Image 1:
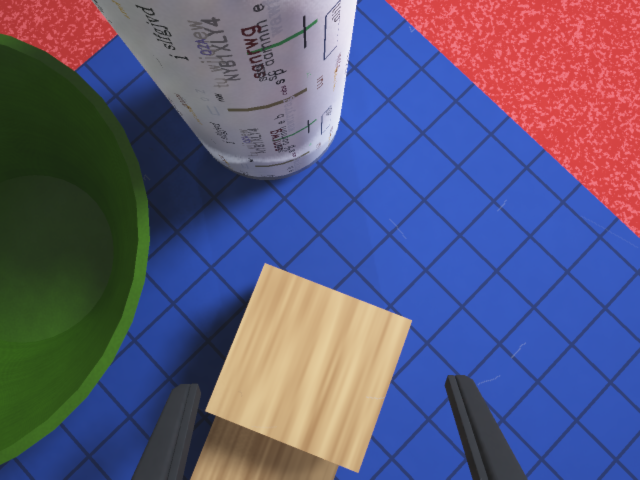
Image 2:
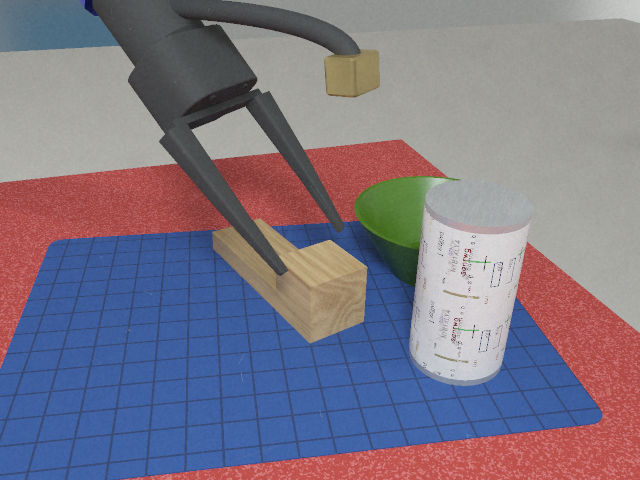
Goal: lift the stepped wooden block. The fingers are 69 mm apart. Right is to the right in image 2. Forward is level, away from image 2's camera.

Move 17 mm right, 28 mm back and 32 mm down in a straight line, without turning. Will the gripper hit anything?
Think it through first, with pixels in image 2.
Path of the gripper's tip: (314, 250) to (337, 309)
Height above the table: 60 mm to 28 mm
After 18 mm, a finger hits the stepped wooden block at (342, 248).
Answer: Yes
